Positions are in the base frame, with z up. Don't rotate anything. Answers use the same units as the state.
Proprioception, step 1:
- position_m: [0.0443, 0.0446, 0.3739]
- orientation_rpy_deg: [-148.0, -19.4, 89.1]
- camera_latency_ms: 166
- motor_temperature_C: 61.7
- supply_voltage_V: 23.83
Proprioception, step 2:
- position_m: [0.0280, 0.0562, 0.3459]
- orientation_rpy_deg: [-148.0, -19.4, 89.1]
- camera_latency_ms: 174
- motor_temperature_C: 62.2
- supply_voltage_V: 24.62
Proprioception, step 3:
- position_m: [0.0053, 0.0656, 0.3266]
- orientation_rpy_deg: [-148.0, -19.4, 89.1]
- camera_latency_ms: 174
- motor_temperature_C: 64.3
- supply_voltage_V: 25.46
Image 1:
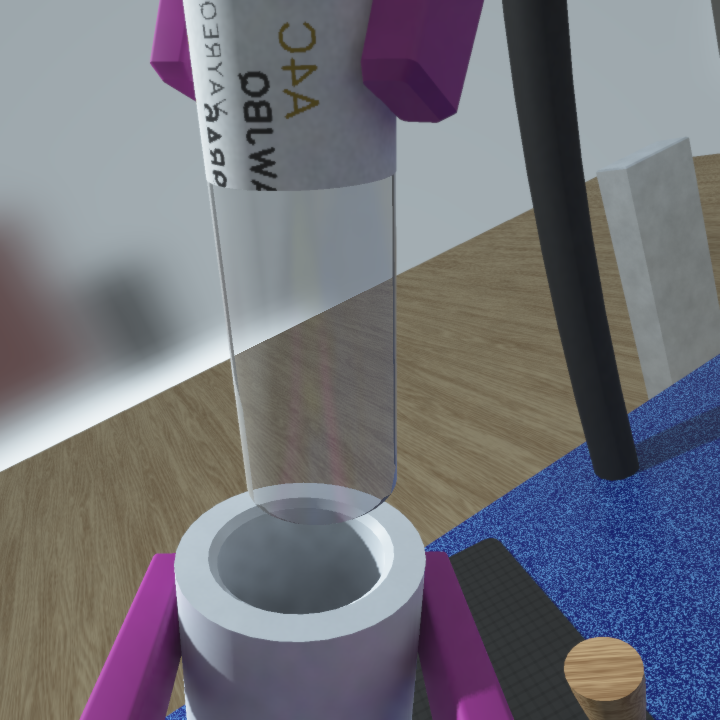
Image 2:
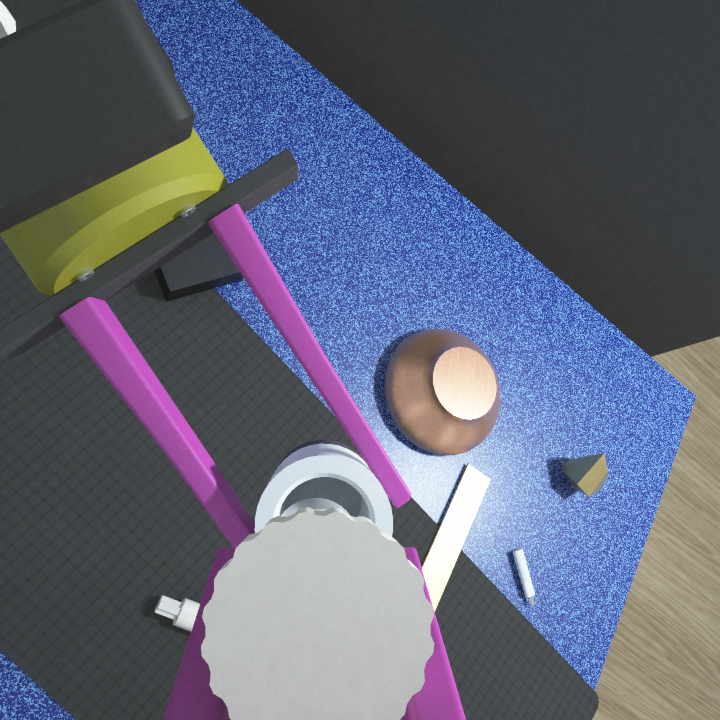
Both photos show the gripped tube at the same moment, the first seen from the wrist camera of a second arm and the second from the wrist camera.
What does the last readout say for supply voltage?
25.46 V
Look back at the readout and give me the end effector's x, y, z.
[0.0053, 0.0656, 0.3266]
